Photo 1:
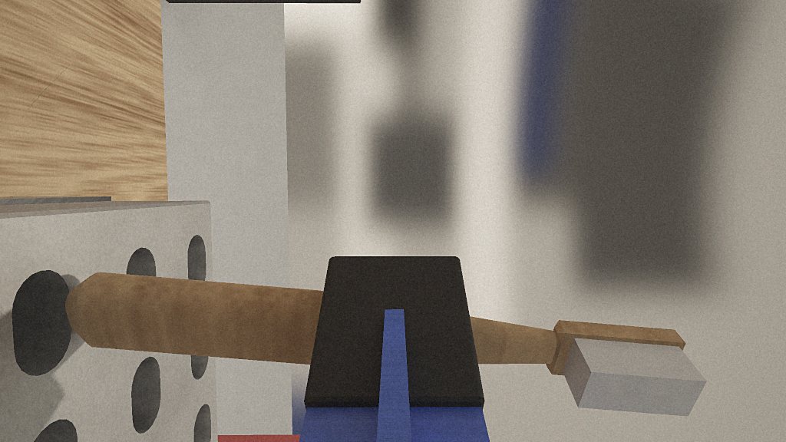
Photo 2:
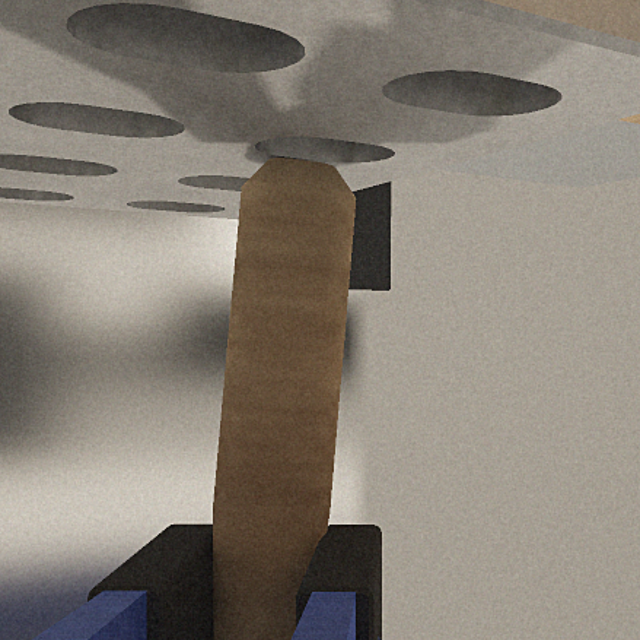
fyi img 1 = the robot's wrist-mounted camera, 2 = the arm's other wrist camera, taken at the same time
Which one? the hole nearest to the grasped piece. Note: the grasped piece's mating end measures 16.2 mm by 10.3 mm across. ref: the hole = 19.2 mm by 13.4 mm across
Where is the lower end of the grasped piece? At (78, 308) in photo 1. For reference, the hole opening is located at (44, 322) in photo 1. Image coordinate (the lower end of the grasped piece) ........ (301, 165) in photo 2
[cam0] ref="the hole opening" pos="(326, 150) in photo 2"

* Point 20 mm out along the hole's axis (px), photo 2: (325, 301)
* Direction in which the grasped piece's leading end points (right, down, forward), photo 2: [0.08, -1.00, 0.05]
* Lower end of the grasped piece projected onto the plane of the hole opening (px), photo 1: (75, 308)
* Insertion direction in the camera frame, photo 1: [-1.00, 0.00, -0.01]
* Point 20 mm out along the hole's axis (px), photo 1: (153, 321)
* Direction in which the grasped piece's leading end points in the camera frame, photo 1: [-1.00, -0.09, -0.01]
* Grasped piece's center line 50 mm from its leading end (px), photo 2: (271, 521)
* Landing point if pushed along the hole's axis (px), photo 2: (301, 161)
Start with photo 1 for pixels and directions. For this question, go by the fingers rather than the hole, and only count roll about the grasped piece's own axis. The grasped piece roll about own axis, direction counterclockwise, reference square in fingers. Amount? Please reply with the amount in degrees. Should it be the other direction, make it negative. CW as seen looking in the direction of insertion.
-11
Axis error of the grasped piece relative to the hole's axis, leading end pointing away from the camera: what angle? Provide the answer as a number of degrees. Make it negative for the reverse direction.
-1
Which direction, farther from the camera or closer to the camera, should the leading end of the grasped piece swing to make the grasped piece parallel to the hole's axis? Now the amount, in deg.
Farther, 1 deg
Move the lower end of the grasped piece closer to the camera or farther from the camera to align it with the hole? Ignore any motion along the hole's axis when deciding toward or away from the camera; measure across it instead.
Closer
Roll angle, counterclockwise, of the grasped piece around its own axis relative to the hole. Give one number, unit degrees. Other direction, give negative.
22
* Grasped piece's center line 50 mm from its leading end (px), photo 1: (324, 328)
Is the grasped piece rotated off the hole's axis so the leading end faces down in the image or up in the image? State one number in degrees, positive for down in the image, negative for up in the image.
-5
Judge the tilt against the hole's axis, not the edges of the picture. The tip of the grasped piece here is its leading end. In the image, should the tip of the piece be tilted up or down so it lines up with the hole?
down
